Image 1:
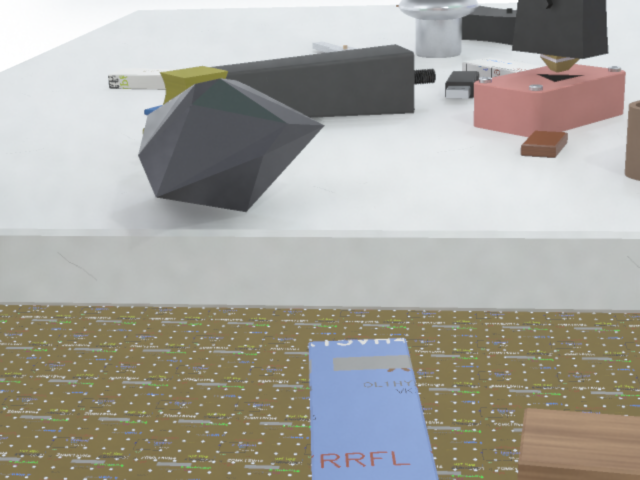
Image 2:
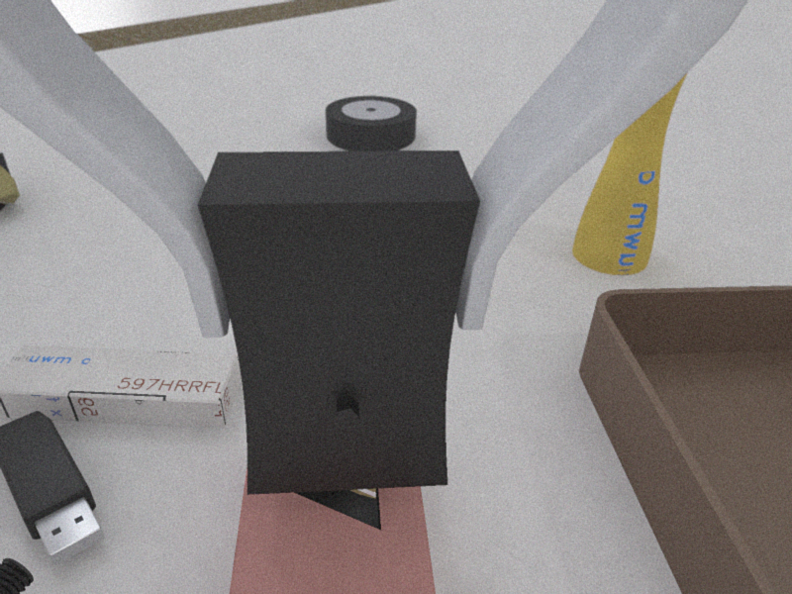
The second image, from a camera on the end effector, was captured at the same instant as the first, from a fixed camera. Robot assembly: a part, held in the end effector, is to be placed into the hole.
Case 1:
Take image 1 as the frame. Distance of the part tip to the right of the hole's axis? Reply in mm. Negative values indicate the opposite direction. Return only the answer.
0.0
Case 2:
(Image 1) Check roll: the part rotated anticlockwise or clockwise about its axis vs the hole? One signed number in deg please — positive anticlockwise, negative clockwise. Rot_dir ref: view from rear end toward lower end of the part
0
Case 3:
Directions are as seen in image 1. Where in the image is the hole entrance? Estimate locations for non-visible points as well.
(558,77)
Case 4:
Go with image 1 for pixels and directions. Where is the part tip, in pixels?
(558,70)
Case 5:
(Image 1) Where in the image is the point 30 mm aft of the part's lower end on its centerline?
(561,7)
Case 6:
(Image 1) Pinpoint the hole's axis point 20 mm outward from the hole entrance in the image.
(560,35)
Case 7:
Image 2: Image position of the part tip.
(348,479)
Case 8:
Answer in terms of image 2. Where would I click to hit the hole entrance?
(348,487)
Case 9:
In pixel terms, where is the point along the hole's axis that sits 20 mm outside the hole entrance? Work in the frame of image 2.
(347,427)
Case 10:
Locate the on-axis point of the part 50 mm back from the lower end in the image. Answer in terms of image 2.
(343,301)
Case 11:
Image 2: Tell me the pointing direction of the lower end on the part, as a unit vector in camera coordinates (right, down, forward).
[-0.02, 0.81, 0.58]
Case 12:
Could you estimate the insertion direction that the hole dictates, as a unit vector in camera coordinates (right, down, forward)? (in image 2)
[-0.02, 0.81, 0.58]
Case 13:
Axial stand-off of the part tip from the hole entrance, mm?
3.0 mm
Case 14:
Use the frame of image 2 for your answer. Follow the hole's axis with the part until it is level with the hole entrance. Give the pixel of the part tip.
(348,487)
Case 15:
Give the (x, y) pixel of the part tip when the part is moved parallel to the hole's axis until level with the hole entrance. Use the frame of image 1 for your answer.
(558,77)
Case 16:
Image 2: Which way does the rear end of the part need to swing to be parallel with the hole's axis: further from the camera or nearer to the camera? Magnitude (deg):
0°
